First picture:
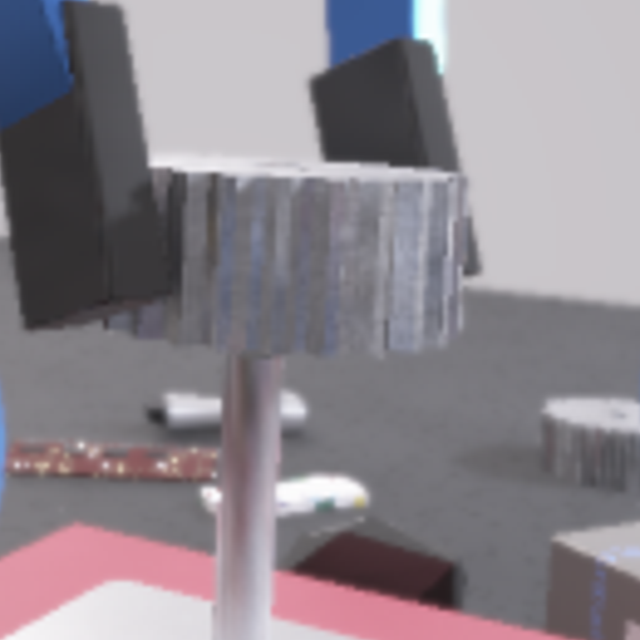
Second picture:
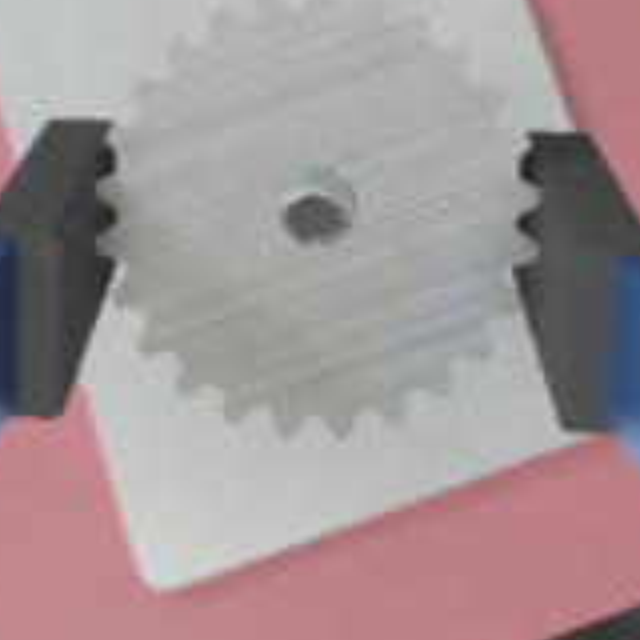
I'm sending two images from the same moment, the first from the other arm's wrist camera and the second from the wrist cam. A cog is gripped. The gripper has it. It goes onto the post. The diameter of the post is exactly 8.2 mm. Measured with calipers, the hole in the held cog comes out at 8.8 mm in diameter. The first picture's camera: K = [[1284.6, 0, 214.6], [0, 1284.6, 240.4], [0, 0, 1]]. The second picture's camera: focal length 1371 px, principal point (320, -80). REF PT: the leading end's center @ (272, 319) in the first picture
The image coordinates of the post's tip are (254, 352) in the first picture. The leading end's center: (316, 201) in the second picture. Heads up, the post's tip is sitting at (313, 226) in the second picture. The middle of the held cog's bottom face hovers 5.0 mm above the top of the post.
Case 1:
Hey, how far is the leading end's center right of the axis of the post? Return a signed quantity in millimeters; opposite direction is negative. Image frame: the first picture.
2.1

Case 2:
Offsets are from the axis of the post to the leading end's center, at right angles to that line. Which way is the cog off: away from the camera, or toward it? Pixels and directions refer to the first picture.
toward

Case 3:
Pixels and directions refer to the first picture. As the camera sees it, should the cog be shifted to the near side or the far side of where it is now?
the far side

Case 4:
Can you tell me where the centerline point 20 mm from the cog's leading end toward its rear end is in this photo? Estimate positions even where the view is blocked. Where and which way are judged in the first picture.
(279, 170)

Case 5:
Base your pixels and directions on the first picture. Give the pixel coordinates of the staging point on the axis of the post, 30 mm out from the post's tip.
(265, 131)

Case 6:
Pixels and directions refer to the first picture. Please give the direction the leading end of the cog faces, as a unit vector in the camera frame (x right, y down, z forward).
[-0.05, 0.99, 0.11]

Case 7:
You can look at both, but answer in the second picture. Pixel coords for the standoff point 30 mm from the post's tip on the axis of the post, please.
(314, 239)

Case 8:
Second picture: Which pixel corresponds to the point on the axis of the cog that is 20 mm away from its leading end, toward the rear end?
(317, 206)

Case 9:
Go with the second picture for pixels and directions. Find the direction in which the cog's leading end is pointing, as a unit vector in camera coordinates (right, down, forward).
[-0.01, 0.18, 0.98]

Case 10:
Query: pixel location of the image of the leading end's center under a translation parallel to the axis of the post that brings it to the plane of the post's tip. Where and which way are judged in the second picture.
(316, 200)

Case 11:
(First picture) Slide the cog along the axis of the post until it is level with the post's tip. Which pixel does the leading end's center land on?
(270, 356)
